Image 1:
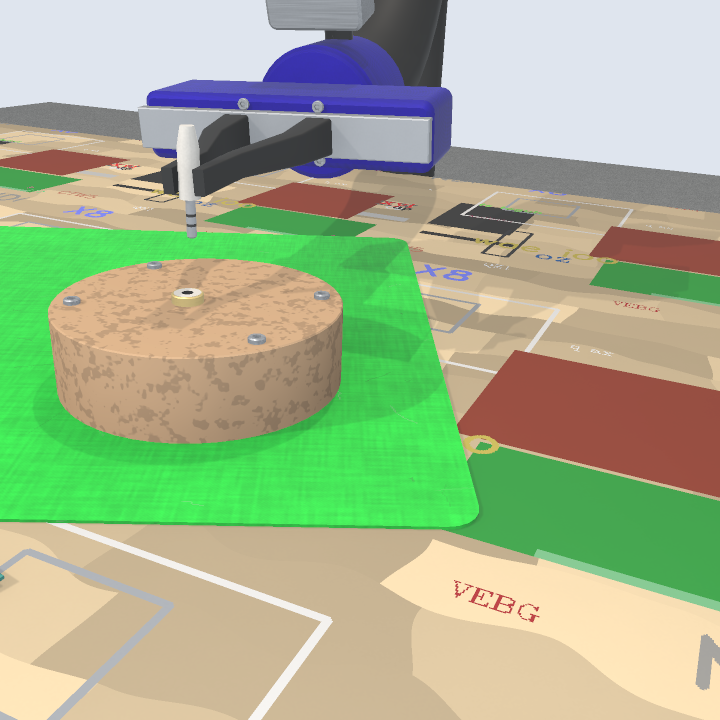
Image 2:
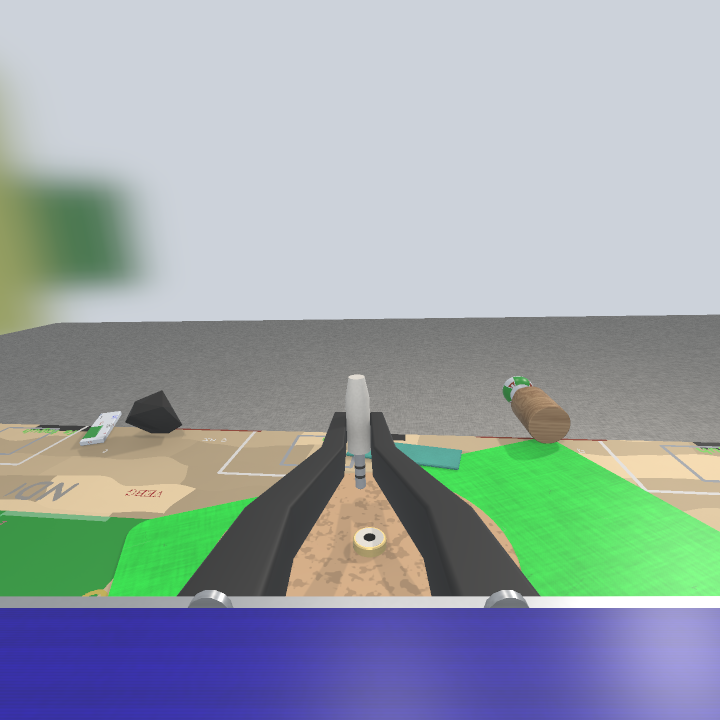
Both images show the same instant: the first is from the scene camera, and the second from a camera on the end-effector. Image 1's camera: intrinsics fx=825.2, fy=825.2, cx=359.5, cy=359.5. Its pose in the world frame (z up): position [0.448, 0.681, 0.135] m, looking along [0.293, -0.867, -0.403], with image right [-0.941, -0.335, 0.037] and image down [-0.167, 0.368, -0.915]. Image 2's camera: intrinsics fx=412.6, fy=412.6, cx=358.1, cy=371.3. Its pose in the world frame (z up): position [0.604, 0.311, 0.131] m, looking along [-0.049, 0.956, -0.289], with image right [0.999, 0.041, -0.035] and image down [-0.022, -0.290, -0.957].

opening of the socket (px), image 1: [187, 292]
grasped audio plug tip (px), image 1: [192, 237]
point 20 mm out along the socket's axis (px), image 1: [184, 239]
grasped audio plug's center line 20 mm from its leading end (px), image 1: [189, 181]
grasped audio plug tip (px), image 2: [360, 487]
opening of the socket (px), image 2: [369, 537]
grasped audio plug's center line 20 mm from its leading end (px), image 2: [358, 432]
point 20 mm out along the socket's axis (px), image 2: [367, 487]
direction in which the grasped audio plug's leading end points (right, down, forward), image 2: [0.04, 0.96, 0.29]
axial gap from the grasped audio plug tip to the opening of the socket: 20.6 mm
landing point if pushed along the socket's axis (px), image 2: [362, 539]
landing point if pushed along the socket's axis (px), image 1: [194, 292]
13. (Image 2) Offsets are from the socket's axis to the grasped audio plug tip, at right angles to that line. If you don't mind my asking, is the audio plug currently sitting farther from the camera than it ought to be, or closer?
closer
